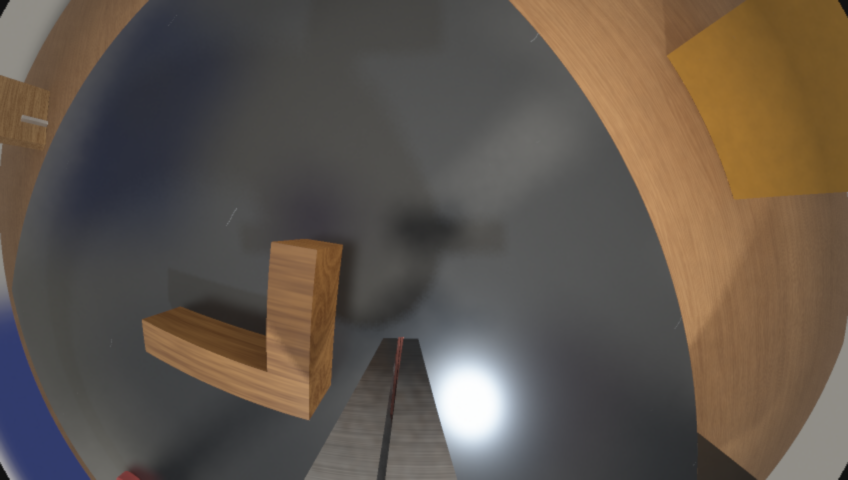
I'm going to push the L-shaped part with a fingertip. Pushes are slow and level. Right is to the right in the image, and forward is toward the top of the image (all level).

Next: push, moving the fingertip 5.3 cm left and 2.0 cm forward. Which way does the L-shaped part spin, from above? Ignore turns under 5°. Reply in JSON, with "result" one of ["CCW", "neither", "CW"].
{"result": "CCW"}
